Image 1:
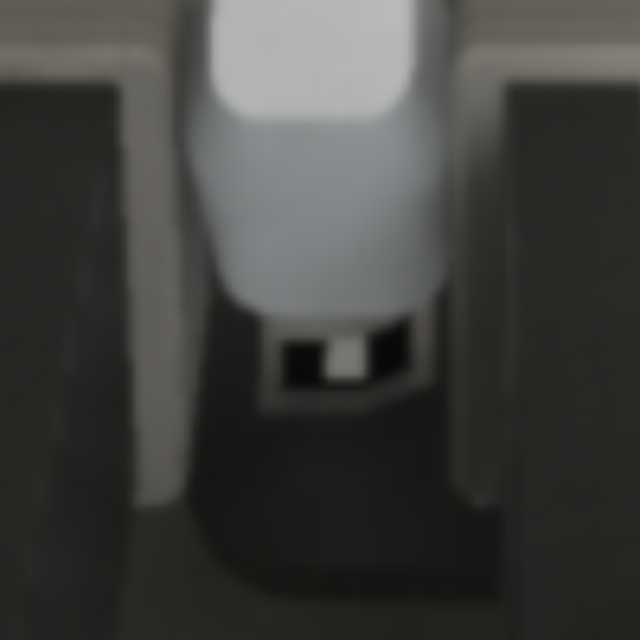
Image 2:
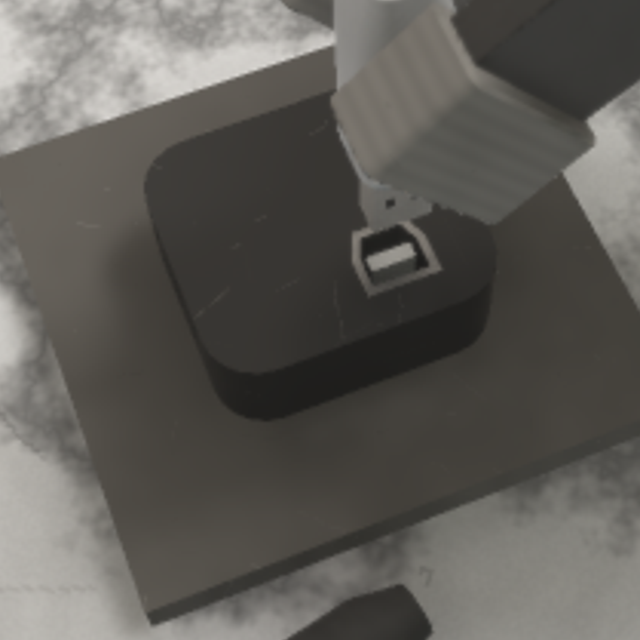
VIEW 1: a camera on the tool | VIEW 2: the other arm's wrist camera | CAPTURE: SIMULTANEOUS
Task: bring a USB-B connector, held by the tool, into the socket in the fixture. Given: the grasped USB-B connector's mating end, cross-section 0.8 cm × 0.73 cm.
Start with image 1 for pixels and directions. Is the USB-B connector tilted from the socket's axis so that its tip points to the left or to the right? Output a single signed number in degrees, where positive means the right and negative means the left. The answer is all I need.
0.4
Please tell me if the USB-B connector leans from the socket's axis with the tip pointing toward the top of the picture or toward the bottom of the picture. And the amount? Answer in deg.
0.0 degrees
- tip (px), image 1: (341, 266)
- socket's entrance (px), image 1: (346, 319)
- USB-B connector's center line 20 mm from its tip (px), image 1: (329, 171)
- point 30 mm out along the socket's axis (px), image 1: (334, 187)
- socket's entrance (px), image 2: (391, 253)
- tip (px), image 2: (391, 200)
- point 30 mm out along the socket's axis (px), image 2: (392, 119)
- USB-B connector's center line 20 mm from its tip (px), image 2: (392, 104)
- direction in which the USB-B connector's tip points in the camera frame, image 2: [0.02, 0.42, 0.91]
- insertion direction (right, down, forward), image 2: [0.02, 0.43, 0.90]
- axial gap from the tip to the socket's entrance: 13.0 mm
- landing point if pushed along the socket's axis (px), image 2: (391, 253)
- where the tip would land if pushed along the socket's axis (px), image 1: (346, 319)
